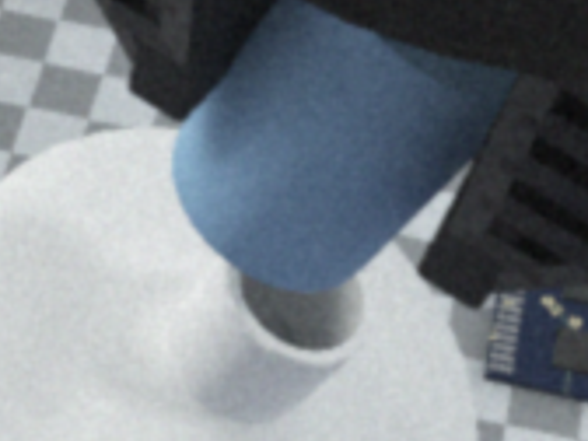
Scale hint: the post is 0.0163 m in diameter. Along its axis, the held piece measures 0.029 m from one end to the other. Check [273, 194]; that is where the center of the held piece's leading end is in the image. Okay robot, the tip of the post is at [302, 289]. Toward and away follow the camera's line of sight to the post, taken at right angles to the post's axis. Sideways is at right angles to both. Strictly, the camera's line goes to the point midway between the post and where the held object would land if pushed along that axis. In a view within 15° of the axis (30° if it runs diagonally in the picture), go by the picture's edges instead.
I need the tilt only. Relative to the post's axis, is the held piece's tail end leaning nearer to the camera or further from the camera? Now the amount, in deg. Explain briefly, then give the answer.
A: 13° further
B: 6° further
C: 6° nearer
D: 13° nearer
If it were straight, the held piece would be seen about 40° from end-on
It's seen about 46° from end-on
Its tail end leans 46 - 40 = 6° further from the camera, so its leading end points nearer to the camera
Answer: B
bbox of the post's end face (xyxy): [225, 216, 377, 364]
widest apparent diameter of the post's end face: 167 px
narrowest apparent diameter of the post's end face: 131 px
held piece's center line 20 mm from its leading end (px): [390, 61]
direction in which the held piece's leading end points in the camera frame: [-0.32, 0.46, 0.83]
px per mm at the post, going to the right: 10.2
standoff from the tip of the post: 11.1 mm
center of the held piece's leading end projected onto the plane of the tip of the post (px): [224, 251]
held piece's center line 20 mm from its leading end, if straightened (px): [378, 73]
